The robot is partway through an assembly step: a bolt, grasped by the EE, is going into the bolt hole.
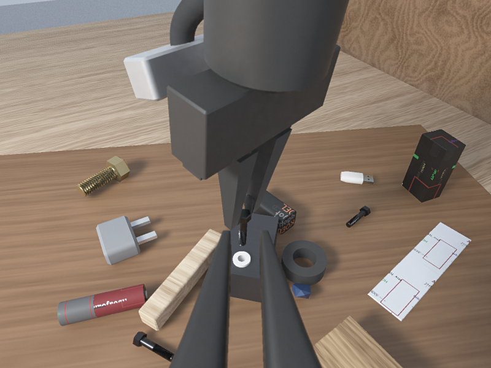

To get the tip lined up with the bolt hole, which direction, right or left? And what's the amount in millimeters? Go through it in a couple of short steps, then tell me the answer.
Tip at [242, 243], bolt hole at [241, 258]
Gap along the axis ≈ 19.7 mm
Pushed straight in, it lands at [242, 258]
Its miss has a component of 0.6 px right
Scale that way ≈ 1.23 px/mm
Offset = 0.6 / 1.23 = 0.5 mm
Answer: 0.5 mm left

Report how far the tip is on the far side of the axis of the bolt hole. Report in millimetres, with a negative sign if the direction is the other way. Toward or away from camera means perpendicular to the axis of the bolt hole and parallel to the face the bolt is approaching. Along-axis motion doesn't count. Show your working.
Tip at [242, 243], bolt hole at [241, 258]
Gap along the axis ≈ 19.7 mm
Pushed straight in, it lands at [242, 258]
Its miss has a component of 0.5 px closer to the camera
Scale that way ≈ 1.01 px/mm
Offset = 0.5 / 1.01 = 0.5 mm
Answer: -0.5
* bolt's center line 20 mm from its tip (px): [243, 225]
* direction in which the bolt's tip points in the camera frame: [-0.04, 0.75, 0.66]
